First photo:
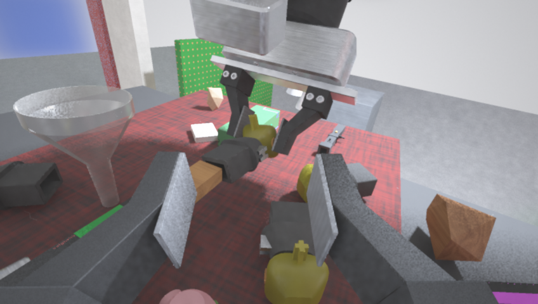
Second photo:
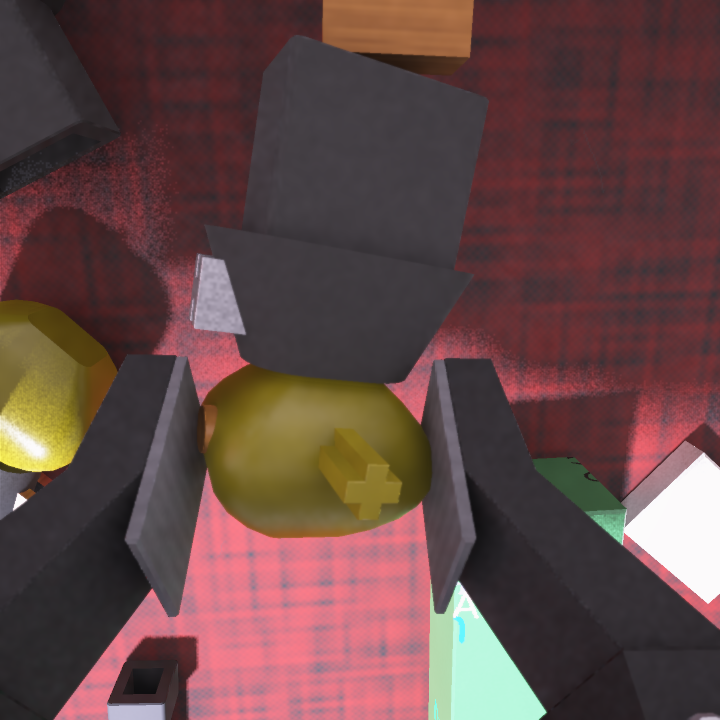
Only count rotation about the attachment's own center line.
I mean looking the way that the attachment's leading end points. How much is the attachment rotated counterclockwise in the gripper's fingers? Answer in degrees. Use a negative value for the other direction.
-18

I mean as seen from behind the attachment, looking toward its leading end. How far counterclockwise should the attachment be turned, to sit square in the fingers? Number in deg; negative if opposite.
18

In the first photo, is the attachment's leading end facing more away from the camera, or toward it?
toward
